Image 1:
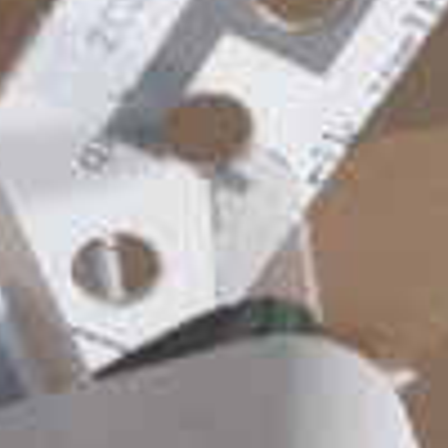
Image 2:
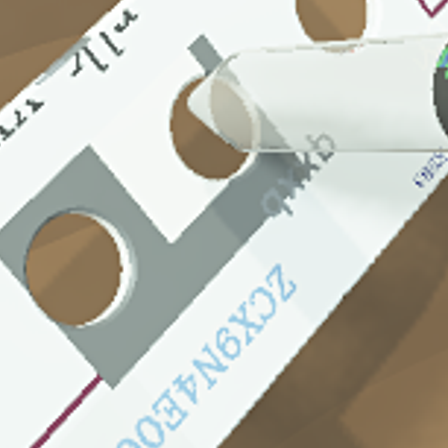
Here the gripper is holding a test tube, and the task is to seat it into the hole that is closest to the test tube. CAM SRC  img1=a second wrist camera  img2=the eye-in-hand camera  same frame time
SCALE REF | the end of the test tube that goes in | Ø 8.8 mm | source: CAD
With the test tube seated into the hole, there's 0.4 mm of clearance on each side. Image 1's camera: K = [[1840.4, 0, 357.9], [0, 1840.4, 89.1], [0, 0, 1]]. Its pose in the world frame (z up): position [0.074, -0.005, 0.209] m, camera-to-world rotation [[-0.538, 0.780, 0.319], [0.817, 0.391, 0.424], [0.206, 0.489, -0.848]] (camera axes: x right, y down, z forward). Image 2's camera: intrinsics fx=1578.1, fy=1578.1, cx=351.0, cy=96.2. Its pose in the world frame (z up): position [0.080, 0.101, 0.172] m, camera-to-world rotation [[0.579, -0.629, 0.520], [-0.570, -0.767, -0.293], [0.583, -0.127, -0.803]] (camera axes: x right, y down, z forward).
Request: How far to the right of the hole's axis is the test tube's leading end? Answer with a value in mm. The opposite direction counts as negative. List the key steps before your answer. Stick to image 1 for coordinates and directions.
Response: Tip at x=250, y=150, hole at x=206, y=134
Gap along the axis ≈ 2.8 mm
Pushed straight in, it lands at x=246, y=136
Its miss has a component of 37.6 px right
Scale that way ≈ 9.83 px/mm
Offset = 37.6 / 9.83 = 3.8 mm
=> 3.8
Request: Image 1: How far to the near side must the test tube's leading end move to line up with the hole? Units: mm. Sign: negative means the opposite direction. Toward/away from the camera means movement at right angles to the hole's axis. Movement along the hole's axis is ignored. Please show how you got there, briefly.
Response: Image 1: tip at x=250, y=150, hole at x=206, y=134
Image 2: tip at x=198, y=102, hole at x=218, y=127
Let g be the gap along the axis, d the offset away from image 1's camera, and s the offset to the right in image 1
s ≈ 3.8 mm
In image 1 it looks 2.7 mm out along the axis: 0.53 g + 0.85 d - 0.02 s = 2.7
In image 2 it looks -2.5 mm across the axis (down is positive): -0.96 d - 0.27 s = -2.5
Solving: g = 2.8 mm, d = 1.5 mm
=> 1.5
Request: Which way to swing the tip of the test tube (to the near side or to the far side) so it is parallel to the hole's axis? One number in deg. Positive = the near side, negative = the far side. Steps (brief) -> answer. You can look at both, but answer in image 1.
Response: If it were straight, the test tube would be seen about 33° from end-on
It's seen about 28° from end-on
Its tail end leans 33 - 28 = 5° to the near side, so its tip points to the far side
=> 5
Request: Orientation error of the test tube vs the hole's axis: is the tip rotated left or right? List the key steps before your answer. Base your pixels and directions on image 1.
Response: Tip at x=250, y=150
20 mm back along its center line: x=261, y=252
If it were straight, that would be at x=284, y=263
The difference has a component of 19.3 px left
At about 10.95 px/mm, that's 19.3 / 10.95 = 1.8 mm
Its tail end leans asin(1.8 / 20) = 5° that way, so its tip points right
=> right
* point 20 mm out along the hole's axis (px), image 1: x=235, y=244
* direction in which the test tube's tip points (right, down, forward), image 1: [-0.10, -0.43, 0.90]
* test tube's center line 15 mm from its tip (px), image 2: x=305, y=98
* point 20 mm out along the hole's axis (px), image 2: x=346, y=99
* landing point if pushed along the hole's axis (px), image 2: x=182, y=106
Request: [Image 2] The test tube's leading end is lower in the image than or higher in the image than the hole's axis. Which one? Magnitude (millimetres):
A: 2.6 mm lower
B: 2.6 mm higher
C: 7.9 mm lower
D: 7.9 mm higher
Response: B
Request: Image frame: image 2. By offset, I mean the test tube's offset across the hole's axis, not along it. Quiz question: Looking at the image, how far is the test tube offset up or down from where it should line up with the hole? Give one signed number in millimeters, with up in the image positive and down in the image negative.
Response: +2.6 mm
